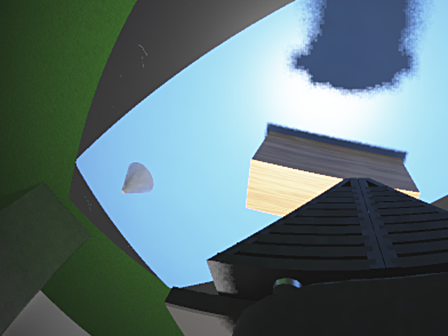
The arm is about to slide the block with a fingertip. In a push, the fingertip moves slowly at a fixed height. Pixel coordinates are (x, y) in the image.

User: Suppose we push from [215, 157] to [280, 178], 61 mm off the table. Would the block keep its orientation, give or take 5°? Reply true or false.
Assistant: true
